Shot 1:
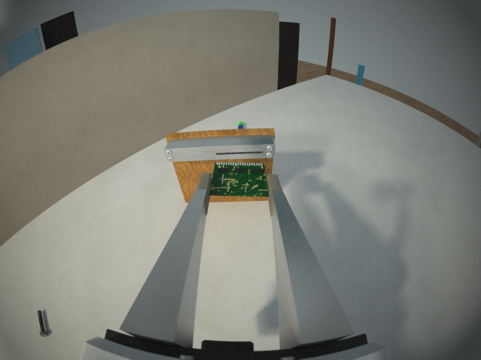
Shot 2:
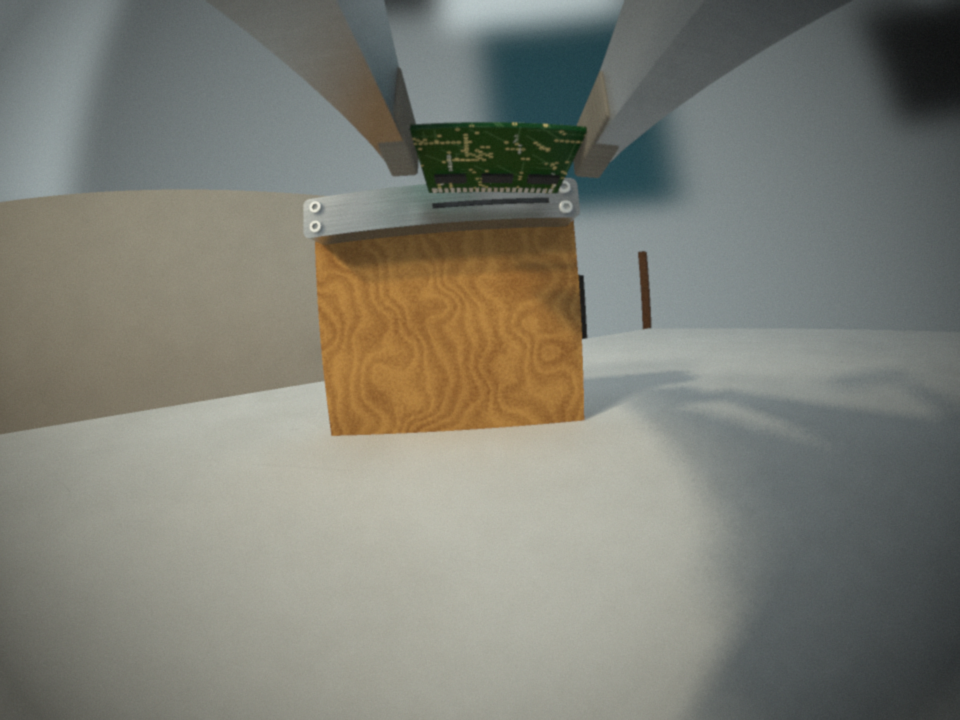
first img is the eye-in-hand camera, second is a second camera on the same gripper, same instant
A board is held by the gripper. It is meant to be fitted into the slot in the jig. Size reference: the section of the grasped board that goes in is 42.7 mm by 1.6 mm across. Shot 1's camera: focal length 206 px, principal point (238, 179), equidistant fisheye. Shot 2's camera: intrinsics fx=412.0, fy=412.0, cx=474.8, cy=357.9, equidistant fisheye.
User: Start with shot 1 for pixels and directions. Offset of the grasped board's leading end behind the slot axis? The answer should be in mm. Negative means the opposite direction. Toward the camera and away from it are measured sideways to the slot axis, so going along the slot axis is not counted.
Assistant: +0.1
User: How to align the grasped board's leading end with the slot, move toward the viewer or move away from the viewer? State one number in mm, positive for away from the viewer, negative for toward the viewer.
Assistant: -0.1
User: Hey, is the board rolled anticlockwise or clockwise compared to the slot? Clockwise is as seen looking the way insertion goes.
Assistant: clockwise
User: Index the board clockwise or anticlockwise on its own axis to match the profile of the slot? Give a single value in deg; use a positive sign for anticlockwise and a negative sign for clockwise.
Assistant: +3.5
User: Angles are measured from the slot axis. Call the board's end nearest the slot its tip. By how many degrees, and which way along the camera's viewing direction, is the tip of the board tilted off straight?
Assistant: 5.5° away from the camera
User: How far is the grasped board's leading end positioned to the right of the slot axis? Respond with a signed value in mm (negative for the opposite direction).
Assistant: 0.0
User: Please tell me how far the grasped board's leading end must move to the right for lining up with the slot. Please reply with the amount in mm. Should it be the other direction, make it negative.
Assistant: 0.0
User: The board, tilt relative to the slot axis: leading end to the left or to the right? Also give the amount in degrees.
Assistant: 0.9° right
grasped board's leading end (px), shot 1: (239, 163)
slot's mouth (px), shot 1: (239, 153)
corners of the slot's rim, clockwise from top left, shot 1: (216, 153), (262, 151), (262, 153), (216, 154)
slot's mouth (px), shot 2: (491, 202)
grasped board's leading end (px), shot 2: (493, 190)
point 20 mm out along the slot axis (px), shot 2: (494, 185)
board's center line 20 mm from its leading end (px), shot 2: (495, 163)
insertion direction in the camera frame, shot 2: [-0.01, -0.10, 0.99]
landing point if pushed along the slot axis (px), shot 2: (491, 202)
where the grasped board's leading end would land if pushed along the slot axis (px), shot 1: (239, 153)
